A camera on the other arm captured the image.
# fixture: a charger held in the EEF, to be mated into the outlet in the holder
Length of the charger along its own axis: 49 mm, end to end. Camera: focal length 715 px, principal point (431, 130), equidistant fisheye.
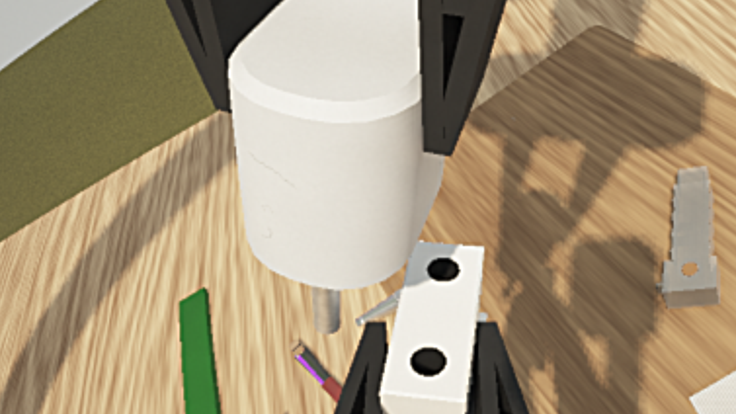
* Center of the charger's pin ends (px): (348, 283)
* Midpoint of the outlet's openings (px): (436, 313)
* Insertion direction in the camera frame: [0.00, 0.79, 0.62]
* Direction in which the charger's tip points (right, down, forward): [-0.09, 0.79, 0.61]
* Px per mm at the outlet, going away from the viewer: 4.9
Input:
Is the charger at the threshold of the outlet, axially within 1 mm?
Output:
Yes
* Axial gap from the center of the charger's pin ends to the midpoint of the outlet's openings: 1 mm
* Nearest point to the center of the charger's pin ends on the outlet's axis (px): (436, 310)
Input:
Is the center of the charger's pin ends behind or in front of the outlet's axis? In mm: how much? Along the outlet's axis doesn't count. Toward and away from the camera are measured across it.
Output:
7 mm behind
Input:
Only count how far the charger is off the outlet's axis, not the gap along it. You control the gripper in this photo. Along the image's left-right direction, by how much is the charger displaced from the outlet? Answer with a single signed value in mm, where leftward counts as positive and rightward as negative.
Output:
+14 mm
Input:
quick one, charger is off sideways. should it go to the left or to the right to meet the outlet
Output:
to the right
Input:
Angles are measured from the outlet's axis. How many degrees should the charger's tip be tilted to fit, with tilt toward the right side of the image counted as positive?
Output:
5°
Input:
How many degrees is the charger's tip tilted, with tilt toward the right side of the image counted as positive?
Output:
-5°
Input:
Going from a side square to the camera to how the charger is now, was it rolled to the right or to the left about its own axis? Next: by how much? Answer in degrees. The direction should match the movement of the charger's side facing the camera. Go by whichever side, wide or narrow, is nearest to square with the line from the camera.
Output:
20° left
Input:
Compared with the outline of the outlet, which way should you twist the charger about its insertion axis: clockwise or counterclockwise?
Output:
Twist it counterclockwise.
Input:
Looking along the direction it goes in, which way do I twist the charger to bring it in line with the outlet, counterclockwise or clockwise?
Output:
Twist it 8° counterclockwise.
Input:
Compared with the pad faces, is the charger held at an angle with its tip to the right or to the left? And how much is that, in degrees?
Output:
4° left
